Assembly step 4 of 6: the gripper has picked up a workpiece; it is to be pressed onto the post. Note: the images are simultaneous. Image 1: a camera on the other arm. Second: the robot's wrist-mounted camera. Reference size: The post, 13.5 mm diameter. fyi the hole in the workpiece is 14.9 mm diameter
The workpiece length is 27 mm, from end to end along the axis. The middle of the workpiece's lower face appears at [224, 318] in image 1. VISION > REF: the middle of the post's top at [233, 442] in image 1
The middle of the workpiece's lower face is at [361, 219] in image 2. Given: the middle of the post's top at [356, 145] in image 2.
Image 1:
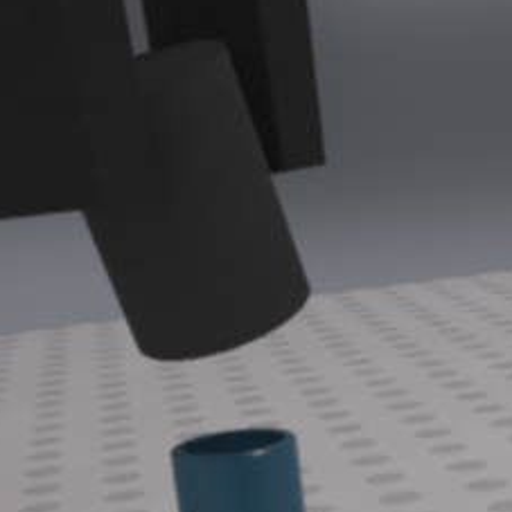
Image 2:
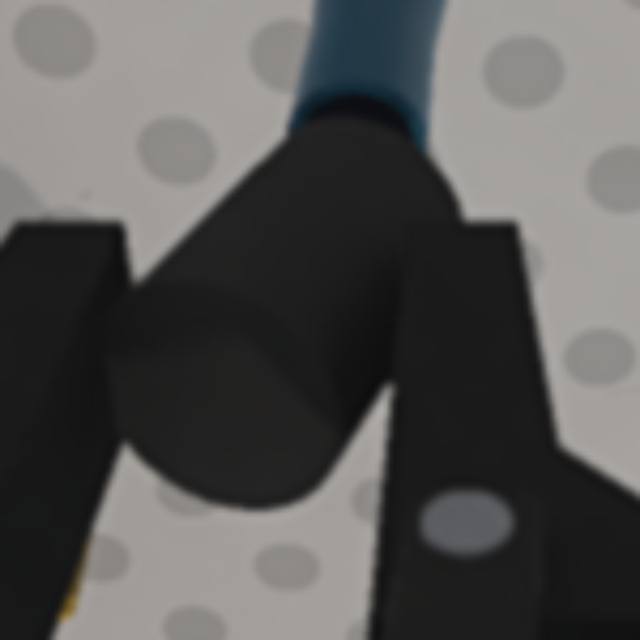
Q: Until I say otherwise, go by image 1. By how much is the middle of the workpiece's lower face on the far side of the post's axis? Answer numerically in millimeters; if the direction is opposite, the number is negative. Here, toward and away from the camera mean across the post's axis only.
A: 1.2

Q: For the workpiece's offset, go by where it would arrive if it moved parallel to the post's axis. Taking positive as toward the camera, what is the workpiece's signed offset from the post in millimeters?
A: -1.2 mm

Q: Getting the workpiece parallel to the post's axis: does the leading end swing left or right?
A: Left

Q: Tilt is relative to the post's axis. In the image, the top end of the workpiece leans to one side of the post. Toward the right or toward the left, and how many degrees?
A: Toward the left, 13°

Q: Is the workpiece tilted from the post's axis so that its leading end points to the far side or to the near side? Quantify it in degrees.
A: 13° to the far side

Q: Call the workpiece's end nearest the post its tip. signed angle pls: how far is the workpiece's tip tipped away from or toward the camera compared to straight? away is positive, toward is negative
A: +13°
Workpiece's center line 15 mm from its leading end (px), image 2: [287, 310]
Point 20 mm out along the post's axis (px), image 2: [337, 265]
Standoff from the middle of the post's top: 13.1 mm
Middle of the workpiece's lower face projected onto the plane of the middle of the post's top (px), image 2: [371, 144]
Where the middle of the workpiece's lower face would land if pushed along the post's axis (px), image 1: [240, 438]

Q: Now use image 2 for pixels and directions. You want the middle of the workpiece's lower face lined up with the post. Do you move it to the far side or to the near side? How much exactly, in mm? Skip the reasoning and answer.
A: 0.3 mm to the far side
